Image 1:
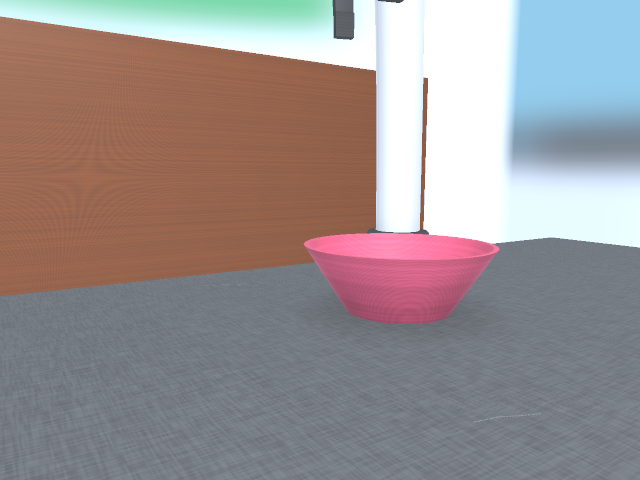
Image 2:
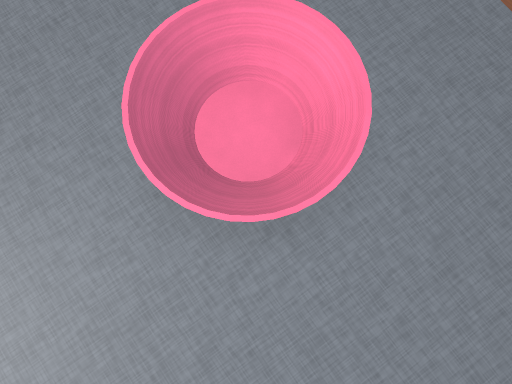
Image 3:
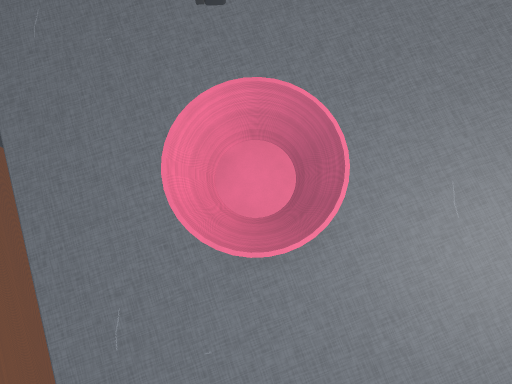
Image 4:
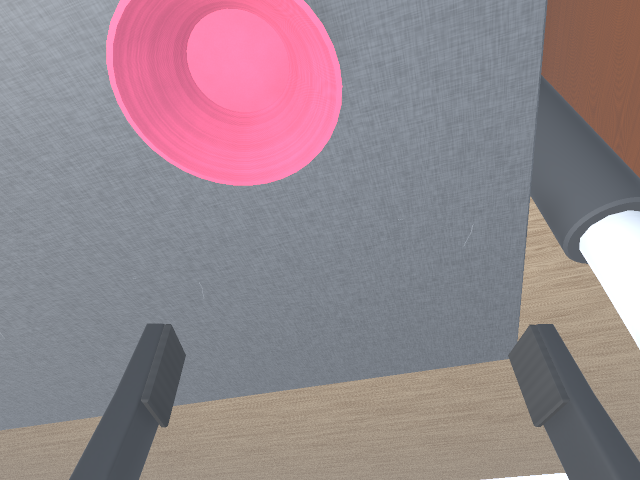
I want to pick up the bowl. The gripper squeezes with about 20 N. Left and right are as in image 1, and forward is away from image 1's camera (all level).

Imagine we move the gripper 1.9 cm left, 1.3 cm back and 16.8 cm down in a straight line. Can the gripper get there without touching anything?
Yes
